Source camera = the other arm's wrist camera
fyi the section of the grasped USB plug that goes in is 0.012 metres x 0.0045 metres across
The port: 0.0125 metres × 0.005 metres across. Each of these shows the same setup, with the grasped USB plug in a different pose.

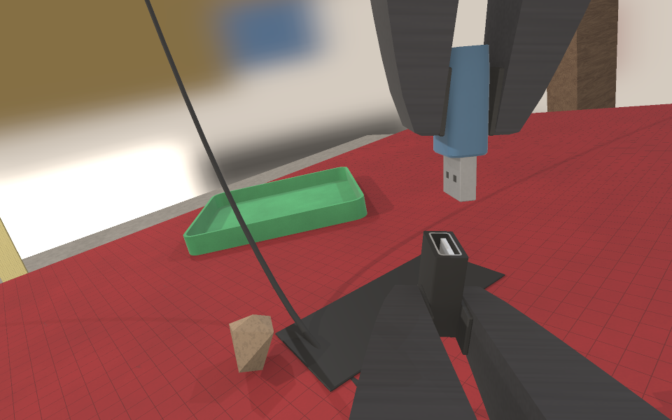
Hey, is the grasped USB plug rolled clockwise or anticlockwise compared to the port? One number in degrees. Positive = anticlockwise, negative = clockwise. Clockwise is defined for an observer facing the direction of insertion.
7

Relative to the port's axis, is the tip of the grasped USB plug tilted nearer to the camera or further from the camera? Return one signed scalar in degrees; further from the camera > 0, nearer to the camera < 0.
-3

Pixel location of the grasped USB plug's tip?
(458, 195)

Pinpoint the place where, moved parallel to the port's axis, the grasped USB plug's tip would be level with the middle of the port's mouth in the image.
(454, 228)

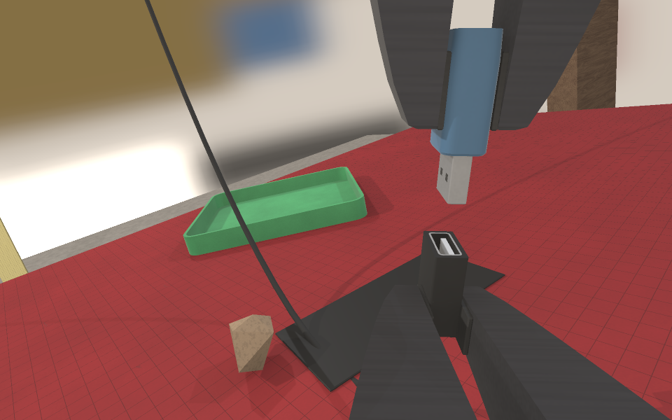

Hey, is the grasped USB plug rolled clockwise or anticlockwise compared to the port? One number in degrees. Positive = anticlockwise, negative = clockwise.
0

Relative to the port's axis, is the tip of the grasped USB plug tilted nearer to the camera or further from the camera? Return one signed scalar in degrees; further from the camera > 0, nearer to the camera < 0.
0

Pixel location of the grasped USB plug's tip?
(450, 196)

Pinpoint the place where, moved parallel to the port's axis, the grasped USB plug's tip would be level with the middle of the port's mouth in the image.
(444, 243)

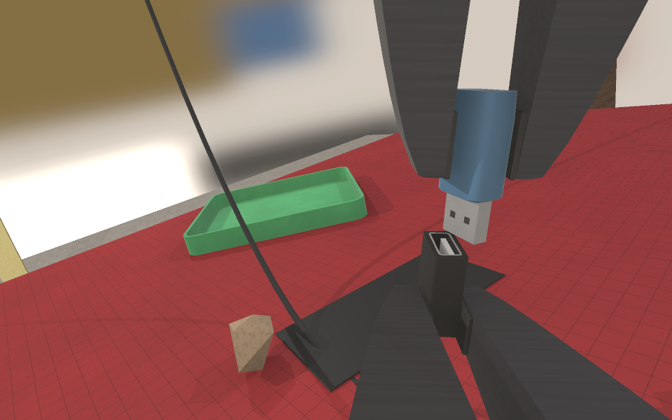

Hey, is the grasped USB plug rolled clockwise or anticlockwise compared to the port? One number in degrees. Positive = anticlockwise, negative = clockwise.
27

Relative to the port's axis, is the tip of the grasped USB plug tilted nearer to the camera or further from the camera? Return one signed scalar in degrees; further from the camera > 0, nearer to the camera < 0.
-2

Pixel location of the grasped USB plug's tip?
(463, 235)

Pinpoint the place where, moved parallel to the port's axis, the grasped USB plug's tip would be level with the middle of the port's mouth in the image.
(463, 237)

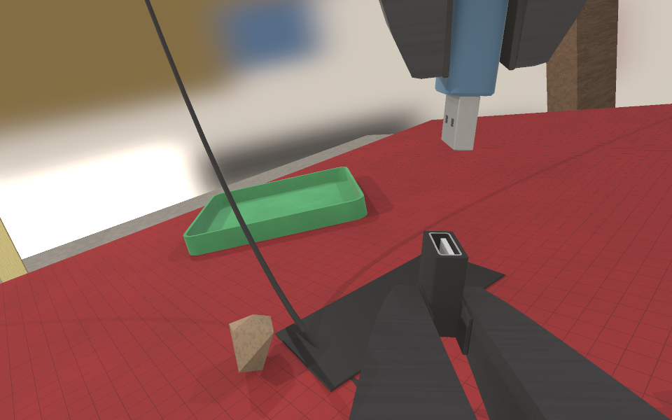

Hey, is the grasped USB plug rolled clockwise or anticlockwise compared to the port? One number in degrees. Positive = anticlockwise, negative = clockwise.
0

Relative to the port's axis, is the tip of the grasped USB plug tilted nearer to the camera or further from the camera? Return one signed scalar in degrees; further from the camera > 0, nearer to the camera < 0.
0

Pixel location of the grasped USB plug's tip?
(456, 145)

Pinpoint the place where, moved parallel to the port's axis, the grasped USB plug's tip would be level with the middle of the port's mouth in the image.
(443, 243)

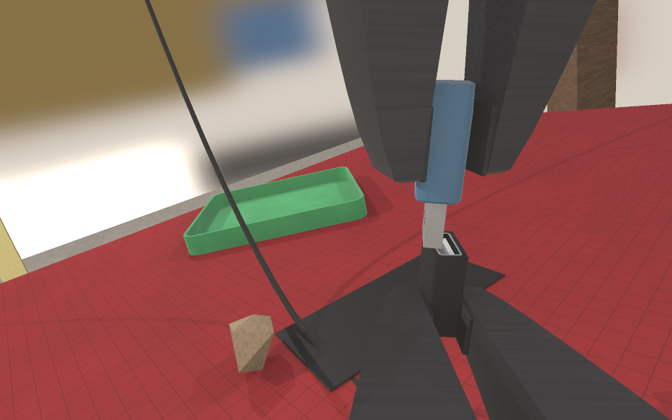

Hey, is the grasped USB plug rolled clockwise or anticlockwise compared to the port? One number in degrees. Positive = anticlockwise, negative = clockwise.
-10

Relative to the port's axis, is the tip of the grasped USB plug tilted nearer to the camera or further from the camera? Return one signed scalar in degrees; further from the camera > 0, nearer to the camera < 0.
0

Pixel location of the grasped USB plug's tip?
(431, 238)

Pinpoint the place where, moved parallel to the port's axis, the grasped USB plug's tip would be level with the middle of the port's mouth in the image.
(430, 248)

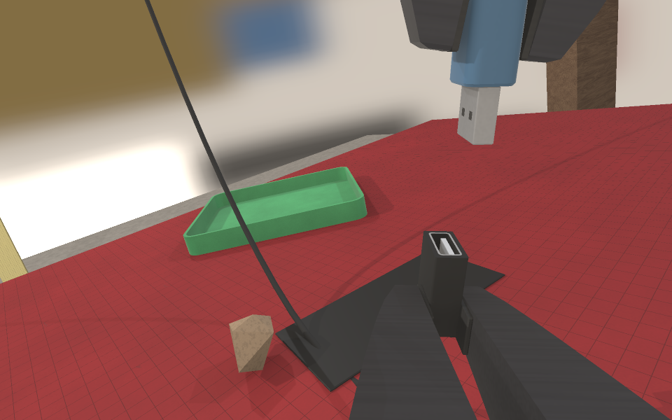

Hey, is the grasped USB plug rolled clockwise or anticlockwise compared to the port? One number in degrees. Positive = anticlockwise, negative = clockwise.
1

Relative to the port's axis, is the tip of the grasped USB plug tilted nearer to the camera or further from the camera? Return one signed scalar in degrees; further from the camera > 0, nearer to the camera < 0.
2

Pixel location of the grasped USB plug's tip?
(474, 138)

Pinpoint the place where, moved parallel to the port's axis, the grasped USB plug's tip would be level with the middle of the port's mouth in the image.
(458, 250)

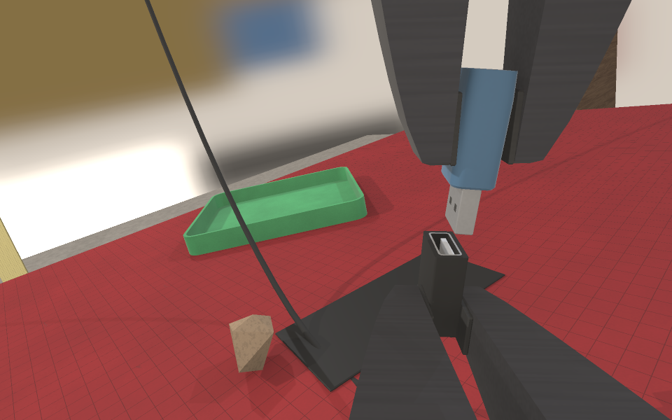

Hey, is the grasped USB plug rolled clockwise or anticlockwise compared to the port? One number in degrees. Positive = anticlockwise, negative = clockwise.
-2

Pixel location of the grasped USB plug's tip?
(458, 225)

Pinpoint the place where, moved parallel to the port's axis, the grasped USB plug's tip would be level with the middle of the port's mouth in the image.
(455, 243)

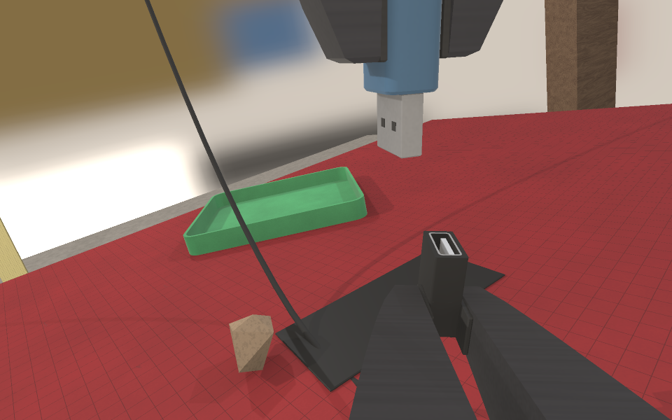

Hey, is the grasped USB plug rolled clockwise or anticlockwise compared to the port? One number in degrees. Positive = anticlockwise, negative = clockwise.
18

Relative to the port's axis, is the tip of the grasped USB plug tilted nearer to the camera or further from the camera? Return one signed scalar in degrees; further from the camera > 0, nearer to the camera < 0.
1

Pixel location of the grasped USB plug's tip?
(398, 151)

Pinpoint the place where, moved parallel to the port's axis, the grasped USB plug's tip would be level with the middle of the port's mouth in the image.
(390, 268)
